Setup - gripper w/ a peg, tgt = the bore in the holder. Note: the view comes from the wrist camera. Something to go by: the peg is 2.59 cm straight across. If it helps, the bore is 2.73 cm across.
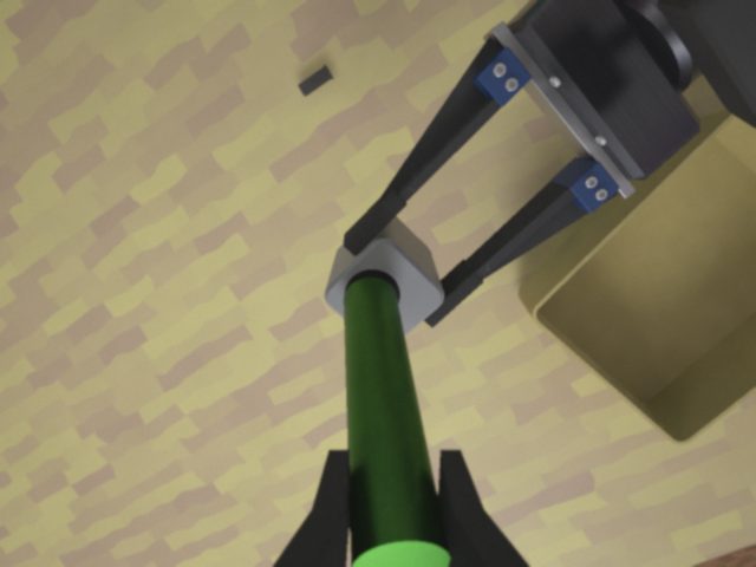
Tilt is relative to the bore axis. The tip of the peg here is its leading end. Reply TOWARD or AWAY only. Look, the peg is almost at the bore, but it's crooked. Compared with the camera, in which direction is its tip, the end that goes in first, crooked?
TOWARD

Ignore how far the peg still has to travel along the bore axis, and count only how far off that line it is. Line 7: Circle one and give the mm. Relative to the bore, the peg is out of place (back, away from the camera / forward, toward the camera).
Back, away from the camera, 2 mm

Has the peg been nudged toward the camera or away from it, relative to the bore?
Away from it

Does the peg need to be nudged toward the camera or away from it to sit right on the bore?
Toward it

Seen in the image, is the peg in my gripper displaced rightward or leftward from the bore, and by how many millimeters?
Leftward, 1 mm

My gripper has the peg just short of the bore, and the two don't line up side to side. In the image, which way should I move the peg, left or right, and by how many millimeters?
Right, 1 mm

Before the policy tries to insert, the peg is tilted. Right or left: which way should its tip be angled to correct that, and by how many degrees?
Right, 6 degrees

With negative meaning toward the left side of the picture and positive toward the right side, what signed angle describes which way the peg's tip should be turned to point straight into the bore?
+6°

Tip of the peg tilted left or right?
Left
